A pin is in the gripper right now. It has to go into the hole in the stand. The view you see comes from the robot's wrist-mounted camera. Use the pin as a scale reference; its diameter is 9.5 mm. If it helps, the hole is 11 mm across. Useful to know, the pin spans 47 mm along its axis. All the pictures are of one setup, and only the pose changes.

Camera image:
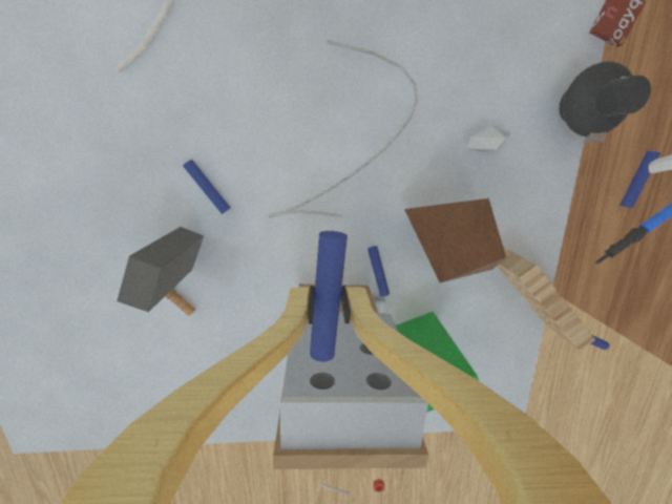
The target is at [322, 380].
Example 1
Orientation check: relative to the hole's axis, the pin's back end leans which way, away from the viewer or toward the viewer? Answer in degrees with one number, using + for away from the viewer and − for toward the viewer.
-1
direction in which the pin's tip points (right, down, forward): [-0.09, 0.94, 0.34]

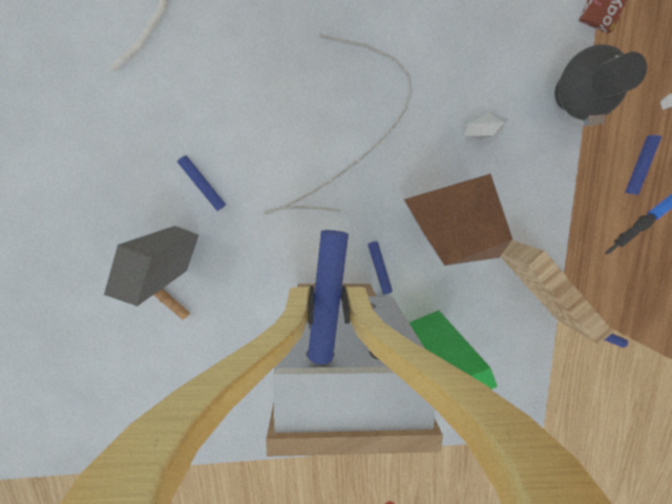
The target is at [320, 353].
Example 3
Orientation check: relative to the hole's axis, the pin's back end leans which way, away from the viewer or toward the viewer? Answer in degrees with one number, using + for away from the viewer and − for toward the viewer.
-1
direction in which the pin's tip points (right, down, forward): [-0.12, 0.96, 0.26]

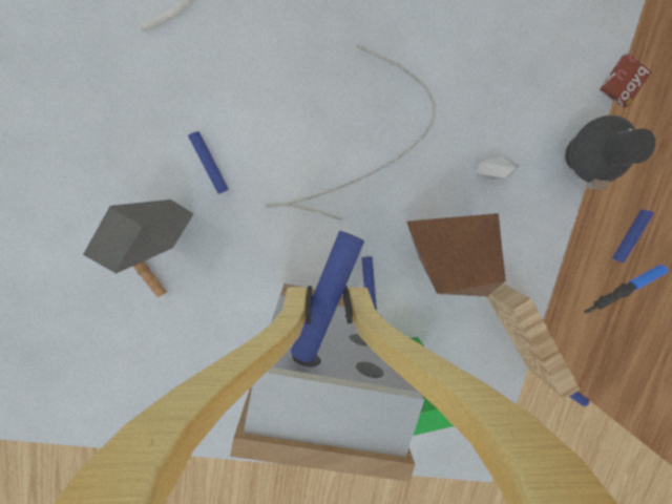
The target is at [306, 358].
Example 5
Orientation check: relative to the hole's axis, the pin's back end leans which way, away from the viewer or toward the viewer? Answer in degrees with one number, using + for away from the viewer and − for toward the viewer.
1
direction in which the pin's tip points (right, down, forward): [-0.37, 0.91, 0.19]

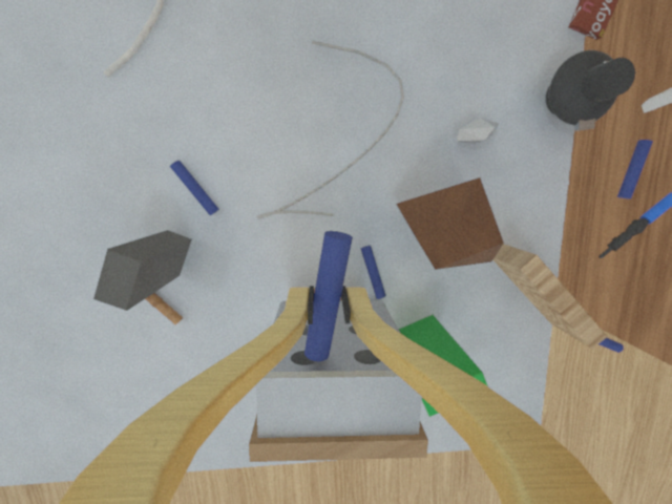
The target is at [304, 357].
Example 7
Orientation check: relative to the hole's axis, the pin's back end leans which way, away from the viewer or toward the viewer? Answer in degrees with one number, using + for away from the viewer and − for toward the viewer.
-8
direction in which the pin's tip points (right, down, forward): [-0.17, 0.92, 0.34]

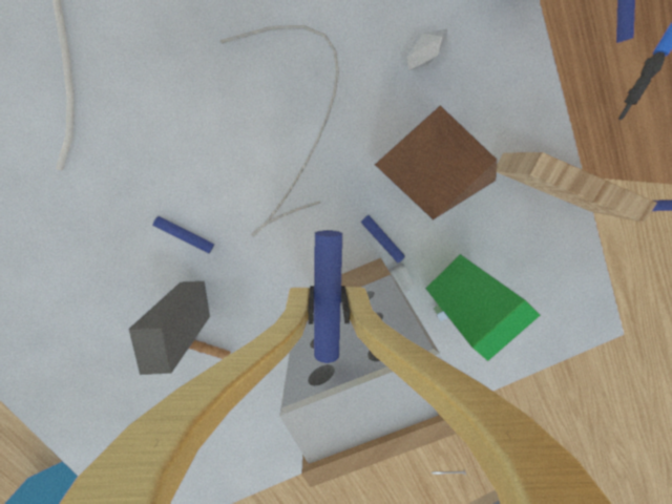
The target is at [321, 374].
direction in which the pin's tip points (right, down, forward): [-0.02, 0.95, 0.31]

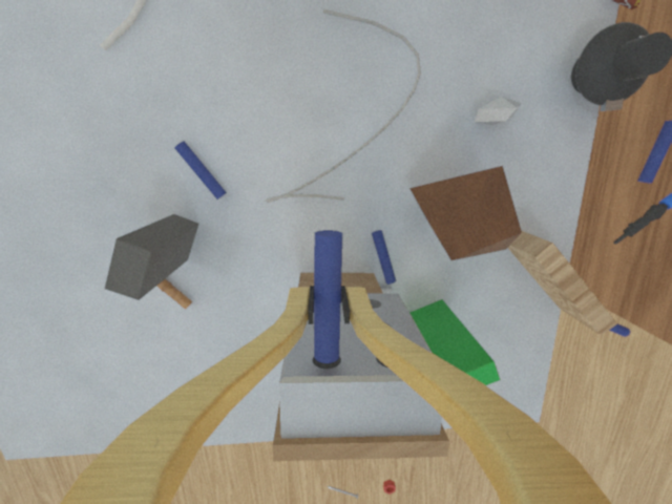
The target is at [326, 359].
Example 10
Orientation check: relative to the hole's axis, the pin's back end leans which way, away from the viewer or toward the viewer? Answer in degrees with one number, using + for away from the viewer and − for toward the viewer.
0
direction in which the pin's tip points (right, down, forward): [-0.02, 0.95, 0.31]

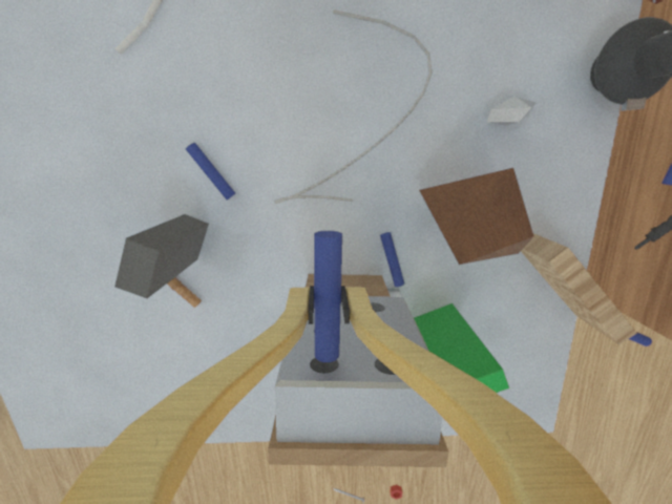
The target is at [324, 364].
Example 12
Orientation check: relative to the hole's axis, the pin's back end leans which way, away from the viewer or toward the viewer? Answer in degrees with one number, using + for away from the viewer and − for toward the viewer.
-2
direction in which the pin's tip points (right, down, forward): [-0.02, 0.94, 0.34]

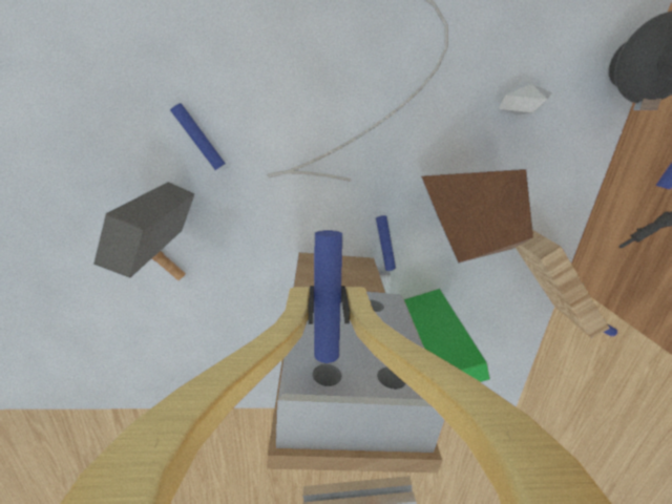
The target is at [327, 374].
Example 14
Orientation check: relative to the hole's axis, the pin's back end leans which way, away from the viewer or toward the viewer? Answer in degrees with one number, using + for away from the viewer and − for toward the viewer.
7
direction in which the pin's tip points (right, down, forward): [-0.02, 0.95, 0.31]
